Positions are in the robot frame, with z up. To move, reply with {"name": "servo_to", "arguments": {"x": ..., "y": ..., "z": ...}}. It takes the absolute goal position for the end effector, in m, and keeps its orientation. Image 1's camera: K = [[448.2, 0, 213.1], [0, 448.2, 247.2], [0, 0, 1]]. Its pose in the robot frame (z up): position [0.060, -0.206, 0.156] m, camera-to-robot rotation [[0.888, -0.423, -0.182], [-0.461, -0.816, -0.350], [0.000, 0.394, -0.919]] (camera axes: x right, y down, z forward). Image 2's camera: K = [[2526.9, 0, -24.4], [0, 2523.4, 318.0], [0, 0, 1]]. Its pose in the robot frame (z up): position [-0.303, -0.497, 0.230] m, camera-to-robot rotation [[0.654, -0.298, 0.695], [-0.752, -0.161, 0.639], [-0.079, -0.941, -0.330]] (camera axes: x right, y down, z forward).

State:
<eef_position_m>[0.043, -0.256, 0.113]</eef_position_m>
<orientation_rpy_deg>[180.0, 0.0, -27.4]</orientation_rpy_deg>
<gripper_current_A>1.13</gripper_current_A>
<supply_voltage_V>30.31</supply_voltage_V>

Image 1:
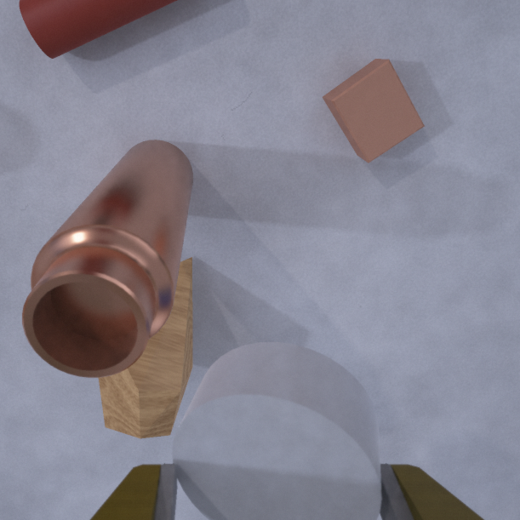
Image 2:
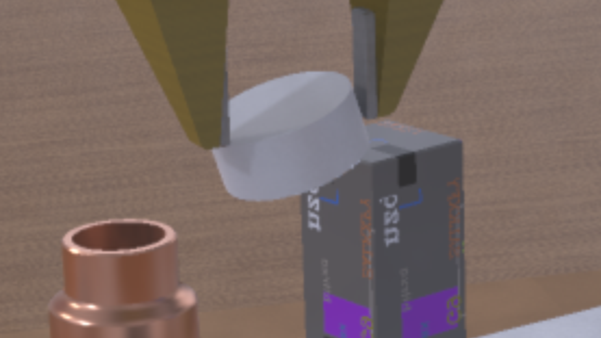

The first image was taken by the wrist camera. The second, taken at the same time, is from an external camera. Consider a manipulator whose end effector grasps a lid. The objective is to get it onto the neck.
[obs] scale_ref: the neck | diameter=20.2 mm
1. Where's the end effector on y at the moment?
-0.256 m
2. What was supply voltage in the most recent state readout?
30.31 V
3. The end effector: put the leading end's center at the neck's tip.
{"name": "servo_to", "arguments": {"x": 0.020, "y": -0.234, "z": 0.103}}
